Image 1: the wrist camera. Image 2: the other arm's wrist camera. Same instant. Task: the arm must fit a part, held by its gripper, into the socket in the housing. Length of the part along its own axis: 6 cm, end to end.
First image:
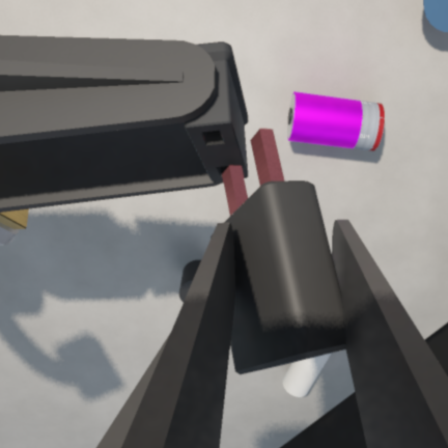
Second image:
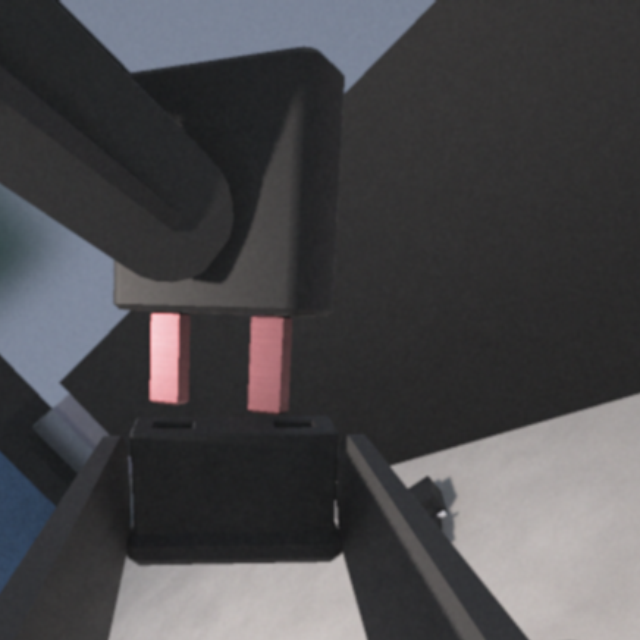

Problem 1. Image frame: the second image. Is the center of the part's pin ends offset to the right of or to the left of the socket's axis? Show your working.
Tip at [217, 407], socket at [234, 424]
Gap along the axis ≈ 1.3 mm
Pushed straight in, it lands at [217, 414]
Its miss has a component of 17.2 px left
Scale that way ≈ 5.33 px/mm
Offset = 17.2 / 5.33 = 3.2 mm
Answer: left
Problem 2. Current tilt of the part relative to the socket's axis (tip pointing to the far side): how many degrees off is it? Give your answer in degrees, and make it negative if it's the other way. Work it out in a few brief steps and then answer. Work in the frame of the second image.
If it were straight, the part would be seen about 76° from end-on
It's seen about 83° from end-on
Its back end leans 83 - 76 = 7° to the far side, so its tip points to the near side
Answer: -7
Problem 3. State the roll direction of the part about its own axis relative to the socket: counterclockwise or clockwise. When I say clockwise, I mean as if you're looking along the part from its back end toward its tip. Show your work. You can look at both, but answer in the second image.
Across its tip, its midline runs from [156, 401] to [283, 414]
Matched to the socket, that would run from [142, 405] to [290, 409]
So it's rolled about 30° clockwise
Answer: clockwise
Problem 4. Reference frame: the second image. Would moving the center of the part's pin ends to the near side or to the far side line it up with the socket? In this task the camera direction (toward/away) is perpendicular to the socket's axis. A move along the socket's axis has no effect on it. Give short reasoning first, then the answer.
The second image: tip at [217, 407], socket at [234, 424]
The first image: tip at [245, 152], socket at [220, 155]
Let g be the gap along the axis, d the offset away from the second image's camera, and s the offset to the right in the second image
s ≈ -3.2 mm
In the second image it looks 3.2 mm out along the axis: 0.97 g + 0.26 d = 3.2
In the first image it looks 7.1 mm across the axis (right is positive): 0.99 d + 0.14 s = 7.1
Solving: g = 1.3 mm, d = 7.6 mm
Answer: near side
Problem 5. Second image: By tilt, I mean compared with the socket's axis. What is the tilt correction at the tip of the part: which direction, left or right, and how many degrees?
Right, 2°
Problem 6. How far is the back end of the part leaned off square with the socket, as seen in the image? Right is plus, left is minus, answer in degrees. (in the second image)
2°
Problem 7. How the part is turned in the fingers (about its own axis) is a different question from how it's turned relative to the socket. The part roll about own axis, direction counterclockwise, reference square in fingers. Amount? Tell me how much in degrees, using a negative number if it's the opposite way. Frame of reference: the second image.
-27
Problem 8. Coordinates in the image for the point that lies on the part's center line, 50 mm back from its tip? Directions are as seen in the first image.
[281, 324]
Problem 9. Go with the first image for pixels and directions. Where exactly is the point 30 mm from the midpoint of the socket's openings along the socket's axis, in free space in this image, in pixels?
[226, 254]
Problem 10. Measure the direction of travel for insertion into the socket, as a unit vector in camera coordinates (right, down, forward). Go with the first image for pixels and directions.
[-0.10, -0.95, 0.29]
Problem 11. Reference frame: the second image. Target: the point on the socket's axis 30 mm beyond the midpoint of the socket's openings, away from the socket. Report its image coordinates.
[233, 254]
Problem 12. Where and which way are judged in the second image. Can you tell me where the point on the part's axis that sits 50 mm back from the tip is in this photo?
[224, 132]
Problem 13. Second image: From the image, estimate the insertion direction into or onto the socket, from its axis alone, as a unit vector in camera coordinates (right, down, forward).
[-0.01, 0.96, 0.28]
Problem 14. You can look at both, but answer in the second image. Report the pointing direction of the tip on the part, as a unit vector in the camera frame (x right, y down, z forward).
[-0.04, 0.99, 0.17]
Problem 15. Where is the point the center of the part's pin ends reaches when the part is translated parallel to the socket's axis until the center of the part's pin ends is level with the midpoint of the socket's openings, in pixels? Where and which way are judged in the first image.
[244, 148]
